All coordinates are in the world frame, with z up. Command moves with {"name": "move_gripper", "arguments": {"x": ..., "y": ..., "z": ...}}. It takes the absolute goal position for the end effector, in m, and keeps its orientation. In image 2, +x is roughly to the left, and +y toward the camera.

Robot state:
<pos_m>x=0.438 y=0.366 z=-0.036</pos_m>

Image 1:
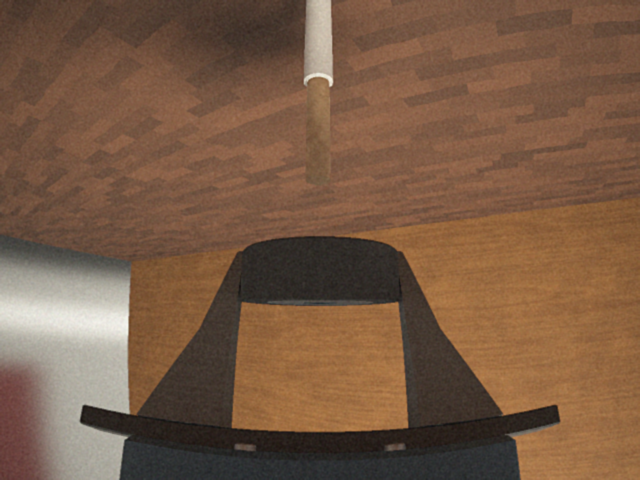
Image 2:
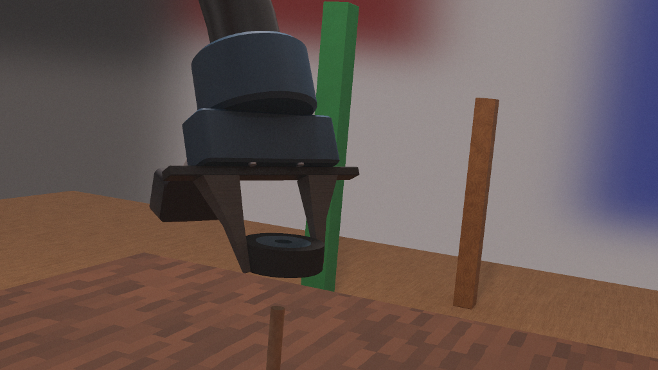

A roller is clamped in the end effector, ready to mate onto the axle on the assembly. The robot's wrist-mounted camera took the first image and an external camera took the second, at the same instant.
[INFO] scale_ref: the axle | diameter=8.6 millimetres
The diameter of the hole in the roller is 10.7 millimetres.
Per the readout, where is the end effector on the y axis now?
0.366

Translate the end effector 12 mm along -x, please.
{"name": "move_gripper", "arguments": {"x": 0.426, "y": 0.366, "z": -0.036}}
